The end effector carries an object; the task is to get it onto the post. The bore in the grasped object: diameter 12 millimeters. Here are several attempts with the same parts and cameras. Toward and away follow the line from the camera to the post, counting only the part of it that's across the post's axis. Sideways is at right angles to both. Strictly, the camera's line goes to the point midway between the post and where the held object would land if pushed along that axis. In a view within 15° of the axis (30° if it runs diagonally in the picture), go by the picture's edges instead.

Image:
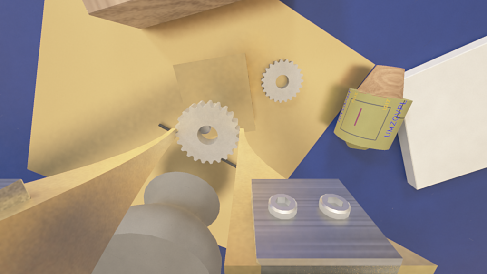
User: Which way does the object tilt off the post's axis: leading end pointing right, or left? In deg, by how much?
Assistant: 1° left
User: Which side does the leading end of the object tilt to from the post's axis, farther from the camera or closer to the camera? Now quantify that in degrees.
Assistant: 1° farther
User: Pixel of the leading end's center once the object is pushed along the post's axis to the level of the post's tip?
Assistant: [210, 129]
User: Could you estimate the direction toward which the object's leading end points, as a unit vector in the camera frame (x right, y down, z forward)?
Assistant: [0.00, -0.37, 0.93]

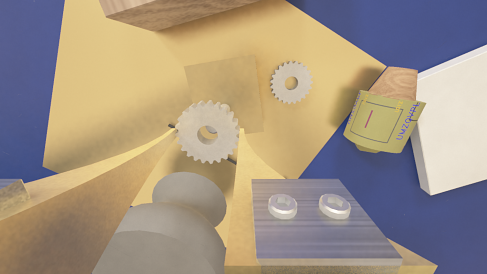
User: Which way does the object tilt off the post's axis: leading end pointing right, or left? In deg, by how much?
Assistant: 4° left
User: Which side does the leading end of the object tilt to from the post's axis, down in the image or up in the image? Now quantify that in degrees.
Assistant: 0°
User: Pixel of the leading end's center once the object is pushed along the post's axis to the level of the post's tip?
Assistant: [210, 129]
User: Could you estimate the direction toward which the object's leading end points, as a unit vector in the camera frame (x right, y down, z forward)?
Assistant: [0.00, -0.37, 0.93]
